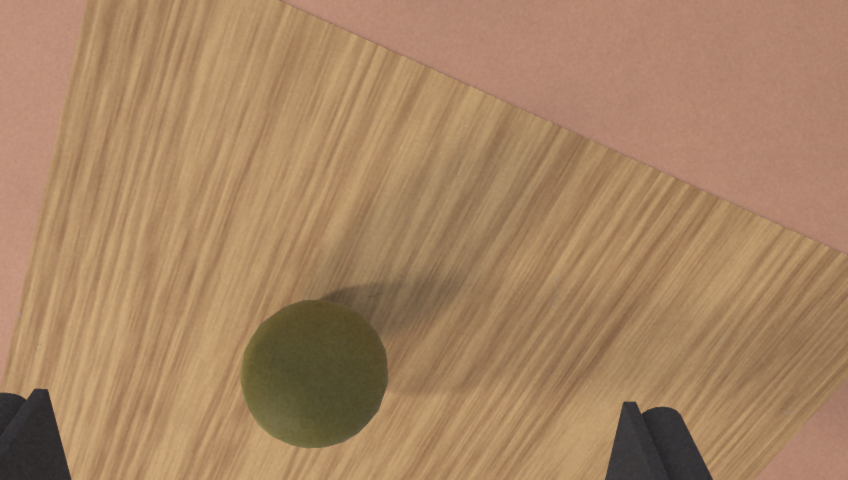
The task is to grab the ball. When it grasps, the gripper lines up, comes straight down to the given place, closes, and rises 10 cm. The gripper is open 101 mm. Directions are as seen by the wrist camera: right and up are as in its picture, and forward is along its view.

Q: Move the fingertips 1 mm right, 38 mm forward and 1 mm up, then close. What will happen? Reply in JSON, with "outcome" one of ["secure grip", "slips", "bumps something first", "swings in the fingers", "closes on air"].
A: {"outcome": "secure grip"}

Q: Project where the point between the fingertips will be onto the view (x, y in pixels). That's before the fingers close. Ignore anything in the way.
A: [364, 393]

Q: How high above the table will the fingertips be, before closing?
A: 19 mm
